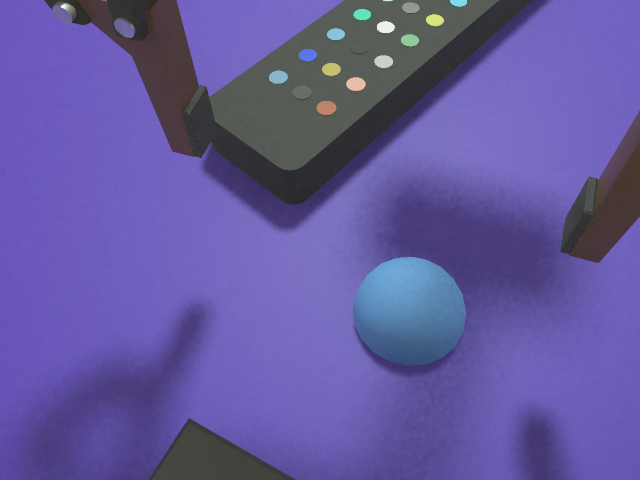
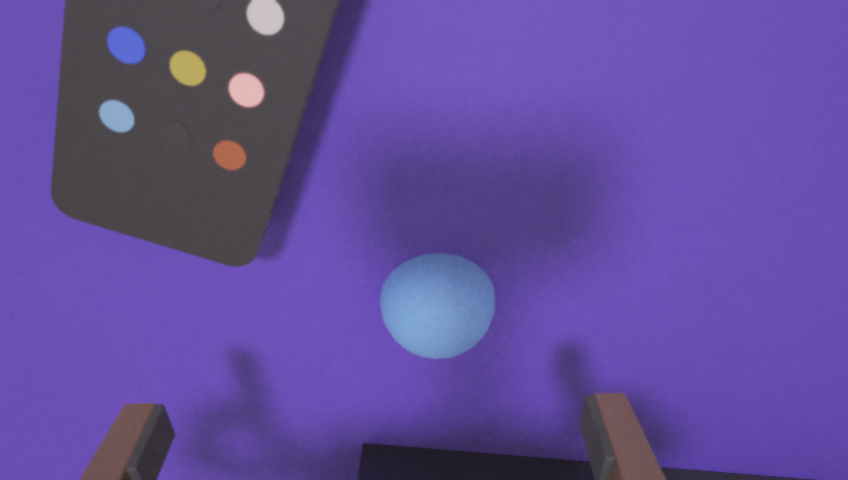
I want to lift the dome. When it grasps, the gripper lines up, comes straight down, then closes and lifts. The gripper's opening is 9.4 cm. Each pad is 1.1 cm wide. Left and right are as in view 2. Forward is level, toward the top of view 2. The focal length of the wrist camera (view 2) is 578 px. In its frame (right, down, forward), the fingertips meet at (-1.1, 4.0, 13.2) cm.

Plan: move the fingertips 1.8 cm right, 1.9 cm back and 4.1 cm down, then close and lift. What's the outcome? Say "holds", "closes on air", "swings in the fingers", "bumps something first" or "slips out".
slips out

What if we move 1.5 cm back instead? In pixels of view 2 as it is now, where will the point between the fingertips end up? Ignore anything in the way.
(379, 456)

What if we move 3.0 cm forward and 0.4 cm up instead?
(369, 328)

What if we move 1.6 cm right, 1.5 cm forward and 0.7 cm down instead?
(447, 343)

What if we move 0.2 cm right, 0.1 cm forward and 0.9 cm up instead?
(385, 443)
